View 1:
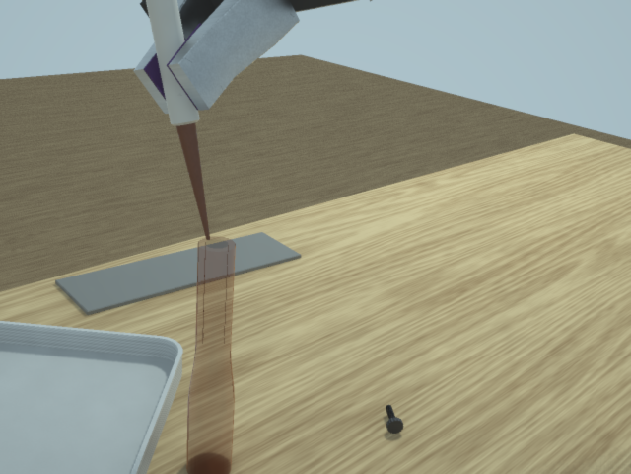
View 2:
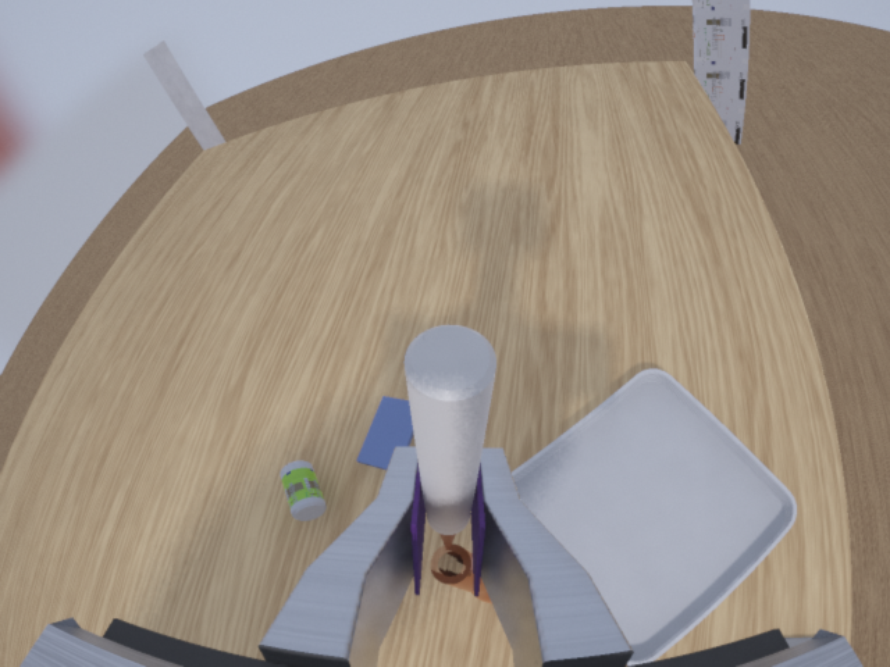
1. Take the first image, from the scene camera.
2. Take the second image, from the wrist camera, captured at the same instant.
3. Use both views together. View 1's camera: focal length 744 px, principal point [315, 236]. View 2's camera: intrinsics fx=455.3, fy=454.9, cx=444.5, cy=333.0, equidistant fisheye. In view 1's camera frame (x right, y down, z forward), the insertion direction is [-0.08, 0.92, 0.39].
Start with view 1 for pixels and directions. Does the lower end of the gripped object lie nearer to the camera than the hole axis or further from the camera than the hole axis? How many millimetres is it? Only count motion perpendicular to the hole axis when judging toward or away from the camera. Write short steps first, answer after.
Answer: View 1: tip at [208, 239], hole at [216, 243]
View 2: tip at [447, 548], hole at [450, 564]
Let g be the gap along the axis, d the offset away from view 1's camera, and s the offset to the right in view 1
s ≈ -3.8 mm
In view 1 it looks 1.8 mm out along the axis: 0.91 g + 0.41 d = 1.8
In view 2 it looks 4.0 mm out along the axis: 0.3 g - 0.89 d + 0.34 s = 4.0
Solving: g = 4.0 mm, d = -4.6 mm
Final answer: nearer, 4.6 mm

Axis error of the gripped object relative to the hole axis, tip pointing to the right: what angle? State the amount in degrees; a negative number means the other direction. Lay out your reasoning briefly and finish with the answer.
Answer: Tip at [208, 239]
50 mm back along its center line: [186, 127]
If it were straight, that would be at [211, 129]
The difference has a component of 25.7 px to the left
At about 2.4 px/mm, that's 25.7 / 2.4 = 10.7 mm
Its back end leans asin(10.7 / 50) = 12° that way, so its tip points to the right
Final answer: 12

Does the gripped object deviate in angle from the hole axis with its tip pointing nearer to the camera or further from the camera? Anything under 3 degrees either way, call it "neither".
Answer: nearer

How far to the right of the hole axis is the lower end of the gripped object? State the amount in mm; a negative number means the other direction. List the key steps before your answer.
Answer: Tip at [208, 239], hole at [216, 243]
Gap along the axis ≈ 4.0 mm
Pushed straight in, it lands at [208, 247]
Its miss has a component of 8.6 px to the left
Scale that way ≈ 2.25 px/mm
Offset = 8.6 / 2.25 = 3.8 mm
Final answer: -3.8
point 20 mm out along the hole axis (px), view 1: [218, 202]
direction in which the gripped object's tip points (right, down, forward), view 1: [0.15, 0.96, 0.25]
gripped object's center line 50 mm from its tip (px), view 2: [448, 516]
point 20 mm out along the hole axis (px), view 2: [435, 556]
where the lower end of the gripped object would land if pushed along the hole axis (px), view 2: [450, 549]
